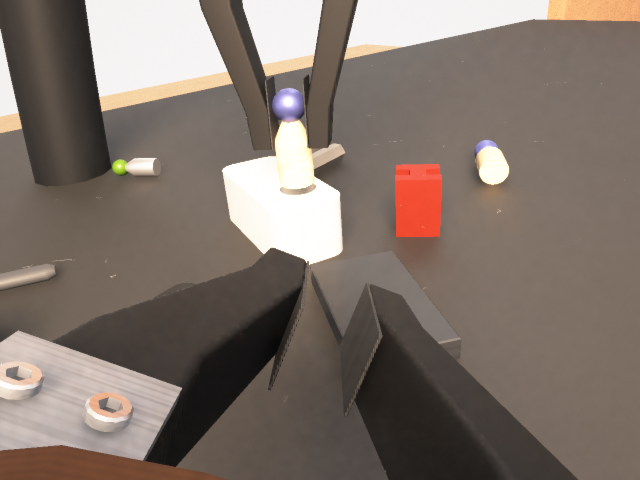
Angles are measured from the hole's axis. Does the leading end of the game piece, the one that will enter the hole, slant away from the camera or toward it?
away
